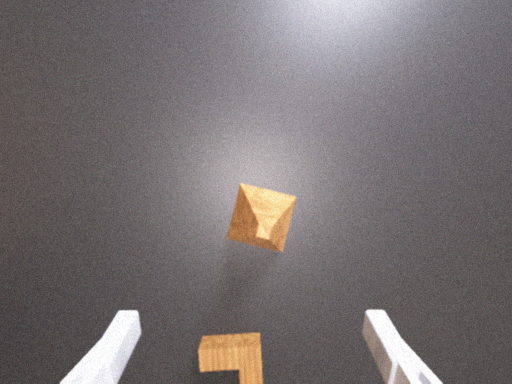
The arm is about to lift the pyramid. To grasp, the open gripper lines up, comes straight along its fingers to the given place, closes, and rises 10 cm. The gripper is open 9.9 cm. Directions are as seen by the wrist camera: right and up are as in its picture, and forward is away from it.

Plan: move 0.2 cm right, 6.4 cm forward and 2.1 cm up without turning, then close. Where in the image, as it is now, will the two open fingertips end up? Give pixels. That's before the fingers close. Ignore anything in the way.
(182, 246) and (329, 247)

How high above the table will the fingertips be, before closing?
2.5 cm

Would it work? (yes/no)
no
